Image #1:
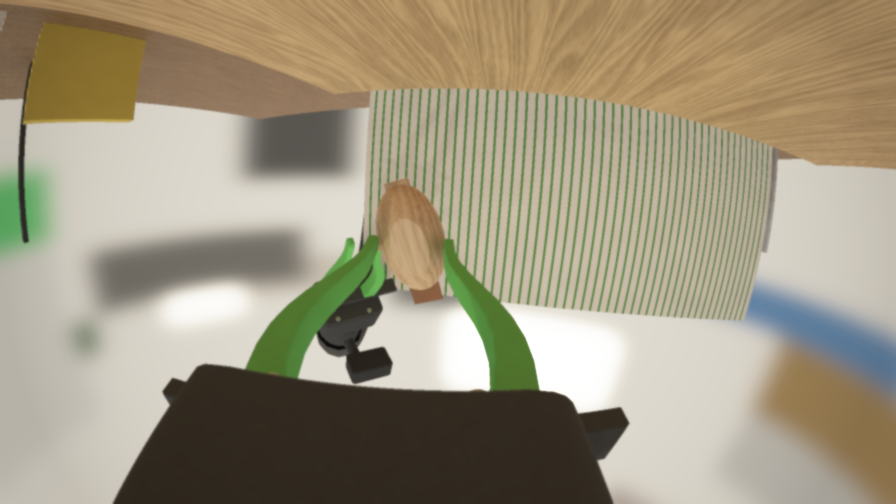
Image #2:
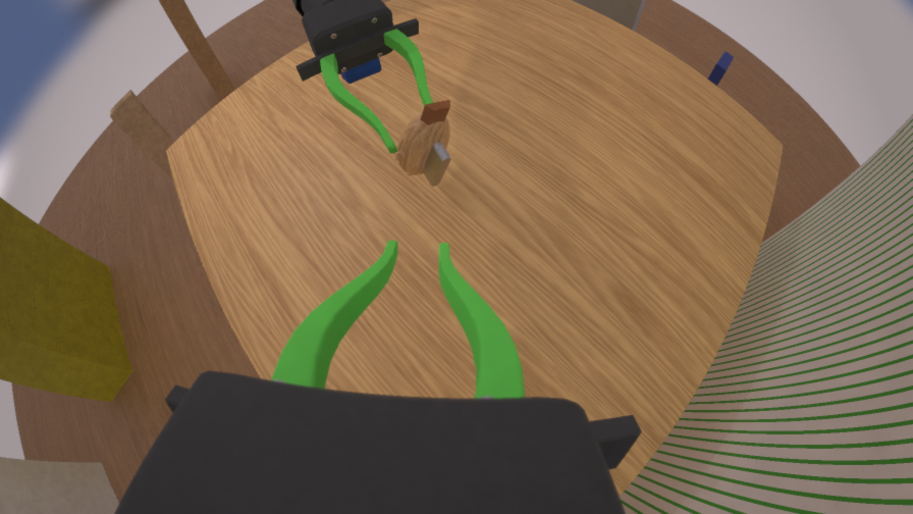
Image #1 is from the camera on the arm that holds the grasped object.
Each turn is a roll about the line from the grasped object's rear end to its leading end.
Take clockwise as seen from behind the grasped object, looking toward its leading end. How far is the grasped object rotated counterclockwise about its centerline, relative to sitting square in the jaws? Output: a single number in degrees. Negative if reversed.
16
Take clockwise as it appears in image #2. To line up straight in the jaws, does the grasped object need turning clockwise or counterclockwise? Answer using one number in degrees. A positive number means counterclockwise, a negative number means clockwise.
16
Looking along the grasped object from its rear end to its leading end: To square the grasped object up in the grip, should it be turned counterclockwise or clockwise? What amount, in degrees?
Clockwise, 16°
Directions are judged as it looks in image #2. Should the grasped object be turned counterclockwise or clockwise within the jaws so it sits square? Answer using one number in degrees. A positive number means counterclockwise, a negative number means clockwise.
16
